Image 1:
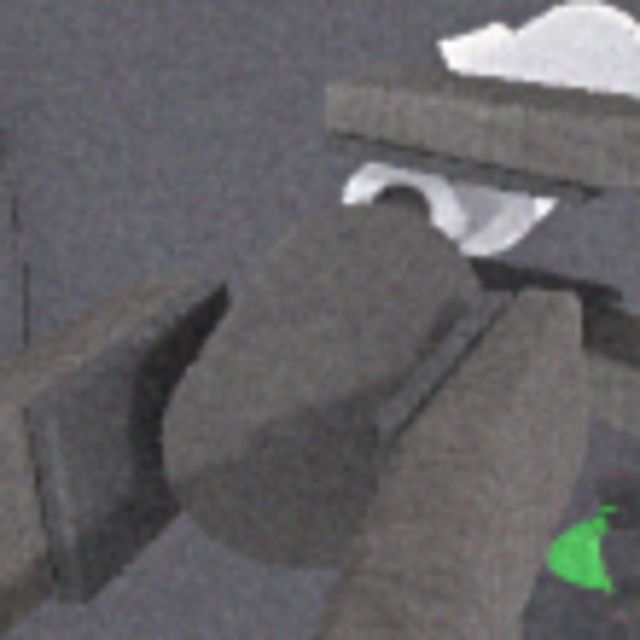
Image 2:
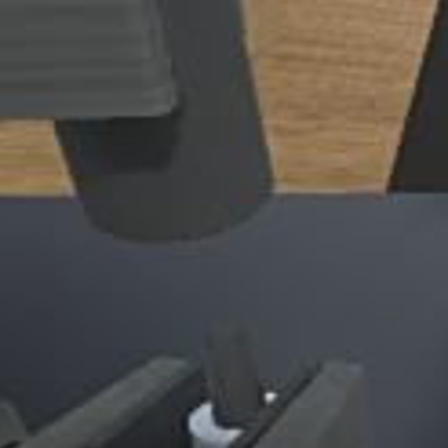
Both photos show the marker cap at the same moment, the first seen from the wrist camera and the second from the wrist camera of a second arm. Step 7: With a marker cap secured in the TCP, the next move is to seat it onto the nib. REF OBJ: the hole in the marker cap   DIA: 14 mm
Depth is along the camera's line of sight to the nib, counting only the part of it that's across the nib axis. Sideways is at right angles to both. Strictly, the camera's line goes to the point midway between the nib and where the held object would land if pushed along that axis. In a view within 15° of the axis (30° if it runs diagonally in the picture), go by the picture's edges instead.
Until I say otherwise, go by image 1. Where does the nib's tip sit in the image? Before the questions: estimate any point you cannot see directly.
(362, 244)

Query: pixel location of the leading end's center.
(372, 304)

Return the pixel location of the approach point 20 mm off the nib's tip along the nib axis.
(275, 310)

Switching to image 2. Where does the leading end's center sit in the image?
(181, 195)

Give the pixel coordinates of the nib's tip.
(225, 329)

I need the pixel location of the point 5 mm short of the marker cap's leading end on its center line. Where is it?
(168, 148)

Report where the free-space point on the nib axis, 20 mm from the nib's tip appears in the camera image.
(193, 152)

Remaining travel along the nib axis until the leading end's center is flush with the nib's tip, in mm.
17.9 mm

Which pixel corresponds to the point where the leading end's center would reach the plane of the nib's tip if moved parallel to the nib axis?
(212, 358)

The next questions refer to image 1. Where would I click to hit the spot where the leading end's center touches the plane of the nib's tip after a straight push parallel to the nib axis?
(440, 245)

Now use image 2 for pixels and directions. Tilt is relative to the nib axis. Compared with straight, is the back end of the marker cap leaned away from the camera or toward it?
Toward the camera

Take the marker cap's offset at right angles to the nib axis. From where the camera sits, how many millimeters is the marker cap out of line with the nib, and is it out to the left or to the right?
1.8 mm, to the left

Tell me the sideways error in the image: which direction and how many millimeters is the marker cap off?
Left, 1.8 mm

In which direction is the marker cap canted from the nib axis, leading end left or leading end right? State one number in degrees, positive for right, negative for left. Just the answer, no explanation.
3.6

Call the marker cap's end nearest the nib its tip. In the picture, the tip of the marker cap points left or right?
right

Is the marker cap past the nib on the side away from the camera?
No

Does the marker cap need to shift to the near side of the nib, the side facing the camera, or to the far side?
far

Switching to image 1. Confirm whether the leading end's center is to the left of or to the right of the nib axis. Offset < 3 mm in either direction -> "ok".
Right

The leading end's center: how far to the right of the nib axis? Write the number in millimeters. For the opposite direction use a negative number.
7.1
